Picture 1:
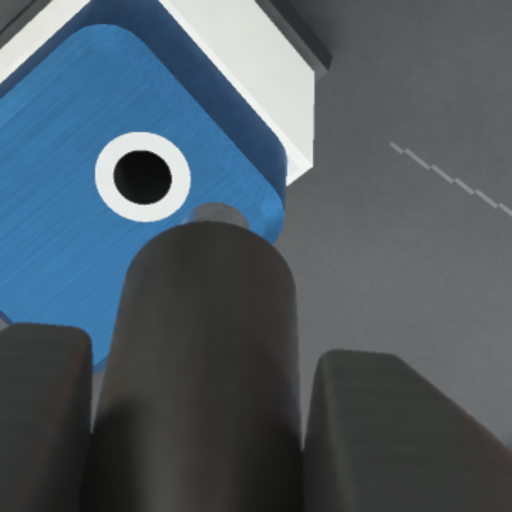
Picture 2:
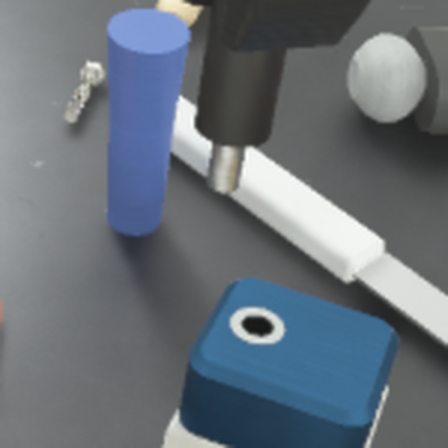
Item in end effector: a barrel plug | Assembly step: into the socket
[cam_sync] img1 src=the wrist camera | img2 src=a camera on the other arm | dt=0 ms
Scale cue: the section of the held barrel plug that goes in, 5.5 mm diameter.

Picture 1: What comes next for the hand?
Tilt the barrel plug's back end 2° left, pivoting on its tip. Move the barrel plug 7.3 mm left and 8.2 mm to the far side. Then push it straight in.
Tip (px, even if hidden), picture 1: (215, 229)
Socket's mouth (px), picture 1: (142, 177)
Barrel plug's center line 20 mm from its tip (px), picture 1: (203, 369)
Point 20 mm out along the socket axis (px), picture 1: (112, 270)
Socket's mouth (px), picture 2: (257, 325)
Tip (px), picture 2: (222, 187)
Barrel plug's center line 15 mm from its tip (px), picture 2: (236, 106)
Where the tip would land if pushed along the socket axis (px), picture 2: (201, 301)
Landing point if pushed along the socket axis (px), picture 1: (234, 120)
